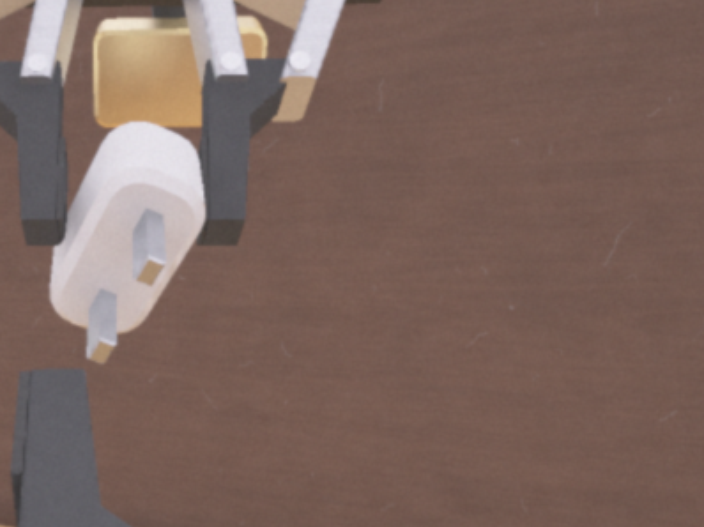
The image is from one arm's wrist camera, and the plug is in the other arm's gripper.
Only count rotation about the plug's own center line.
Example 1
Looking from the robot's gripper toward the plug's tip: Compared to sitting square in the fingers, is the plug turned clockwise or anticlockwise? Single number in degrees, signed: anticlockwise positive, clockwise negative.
25

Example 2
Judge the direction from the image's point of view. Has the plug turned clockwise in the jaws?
Yes

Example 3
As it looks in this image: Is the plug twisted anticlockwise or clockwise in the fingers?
Clockwise

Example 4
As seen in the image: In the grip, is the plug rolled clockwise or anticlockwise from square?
Clockwise
